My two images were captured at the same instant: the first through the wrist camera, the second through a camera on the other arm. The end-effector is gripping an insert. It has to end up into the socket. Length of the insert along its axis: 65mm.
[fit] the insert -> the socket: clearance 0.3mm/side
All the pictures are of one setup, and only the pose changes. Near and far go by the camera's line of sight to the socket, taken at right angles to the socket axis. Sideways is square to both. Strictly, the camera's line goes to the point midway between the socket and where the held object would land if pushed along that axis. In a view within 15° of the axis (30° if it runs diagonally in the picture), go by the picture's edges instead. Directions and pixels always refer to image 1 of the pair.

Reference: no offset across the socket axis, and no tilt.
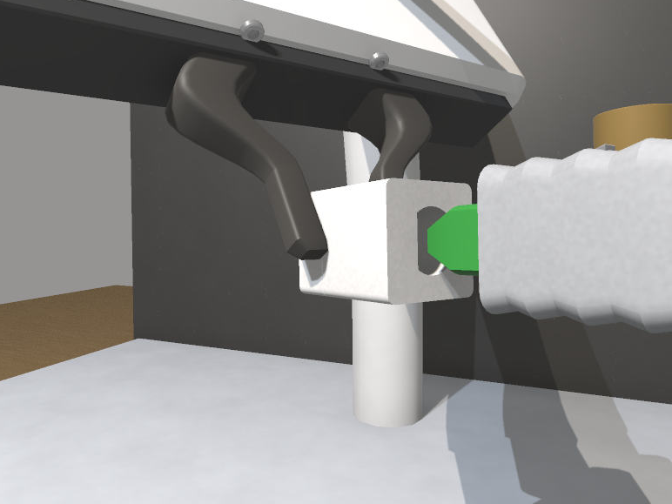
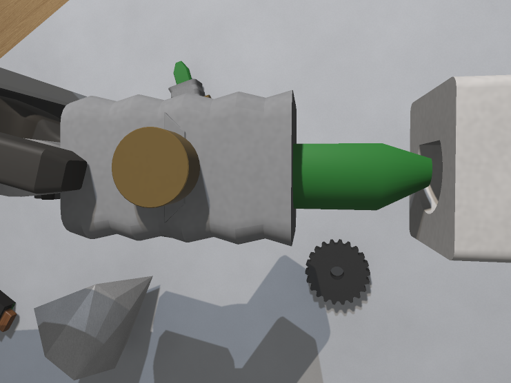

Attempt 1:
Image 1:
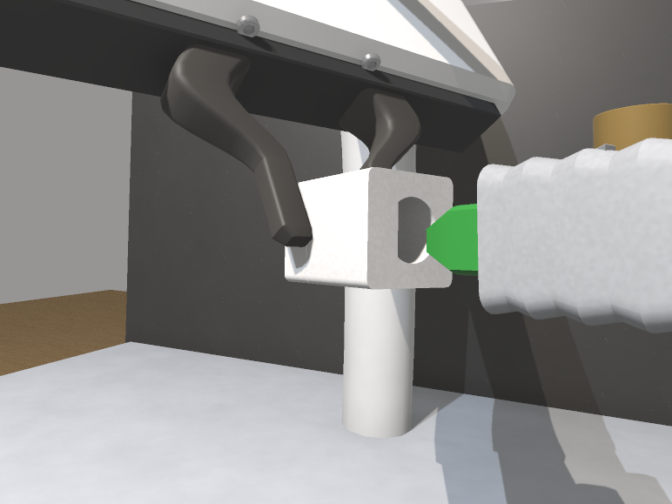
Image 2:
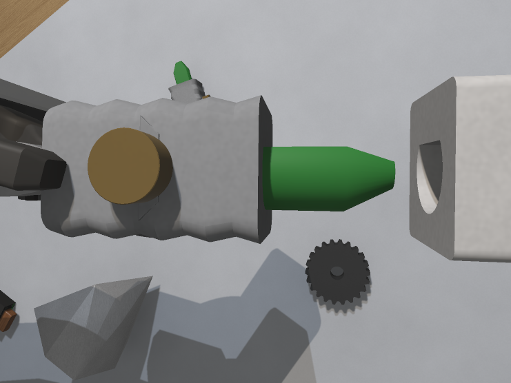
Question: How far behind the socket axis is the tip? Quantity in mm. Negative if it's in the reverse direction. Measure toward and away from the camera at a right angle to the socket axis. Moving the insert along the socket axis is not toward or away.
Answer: 0

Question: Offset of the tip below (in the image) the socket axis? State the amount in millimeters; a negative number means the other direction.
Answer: 2

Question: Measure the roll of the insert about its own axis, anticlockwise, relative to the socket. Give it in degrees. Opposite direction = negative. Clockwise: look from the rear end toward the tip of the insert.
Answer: 2

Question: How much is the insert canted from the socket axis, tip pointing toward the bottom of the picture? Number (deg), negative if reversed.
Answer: 0

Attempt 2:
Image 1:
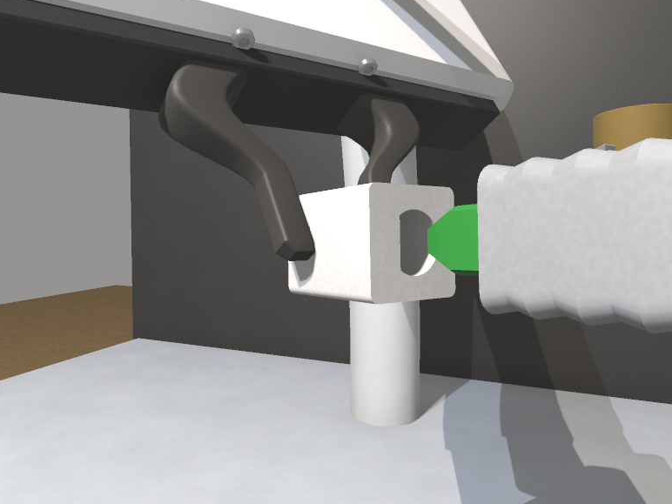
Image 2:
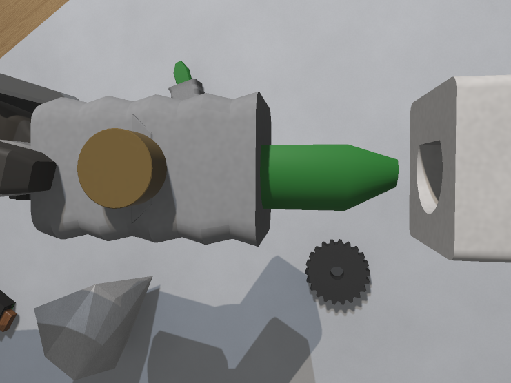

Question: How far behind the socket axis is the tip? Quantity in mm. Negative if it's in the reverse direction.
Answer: 0

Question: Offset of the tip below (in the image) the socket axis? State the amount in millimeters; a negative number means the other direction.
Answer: 0

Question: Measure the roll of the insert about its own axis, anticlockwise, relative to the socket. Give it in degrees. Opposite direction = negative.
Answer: 0

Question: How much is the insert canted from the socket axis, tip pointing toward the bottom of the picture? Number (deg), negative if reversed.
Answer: 0

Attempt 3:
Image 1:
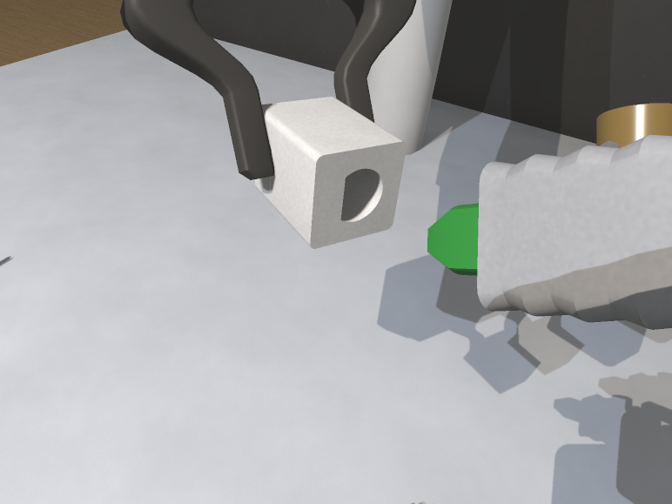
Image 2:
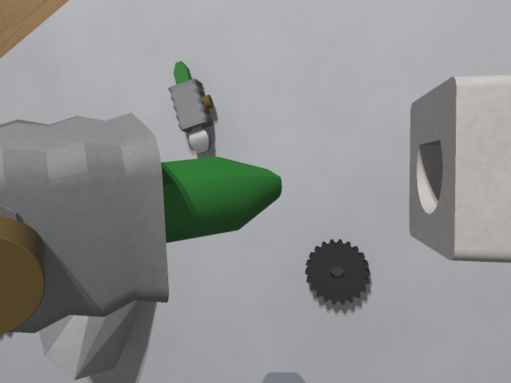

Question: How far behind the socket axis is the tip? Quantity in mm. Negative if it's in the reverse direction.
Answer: 0

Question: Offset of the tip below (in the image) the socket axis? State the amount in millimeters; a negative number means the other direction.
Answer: -2

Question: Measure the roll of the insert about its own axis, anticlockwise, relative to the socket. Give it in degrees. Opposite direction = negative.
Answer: -18

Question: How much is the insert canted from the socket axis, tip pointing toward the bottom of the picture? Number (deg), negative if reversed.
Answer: 28
